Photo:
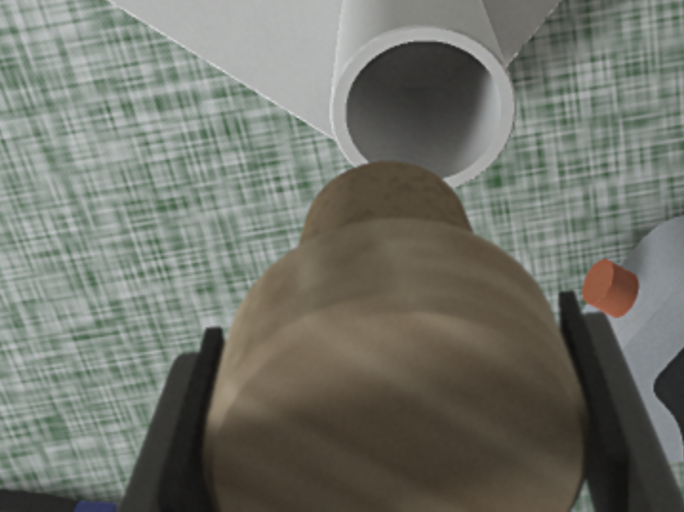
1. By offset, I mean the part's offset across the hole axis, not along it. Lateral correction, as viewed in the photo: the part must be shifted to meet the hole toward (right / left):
Right
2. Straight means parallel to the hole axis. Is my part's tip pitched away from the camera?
Yes.
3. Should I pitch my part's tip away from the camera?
No.
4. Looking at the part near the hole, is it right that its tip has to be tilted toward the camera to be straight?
Yes
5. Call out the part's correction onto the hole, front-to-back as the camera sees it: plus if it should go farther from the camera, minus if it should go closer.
-3 mm
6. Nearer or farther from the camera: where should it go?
nearer
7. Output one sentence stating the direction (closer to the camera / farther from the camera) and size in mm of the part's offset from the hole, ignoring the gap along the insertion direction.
The part is 3 mm farther from the camera.
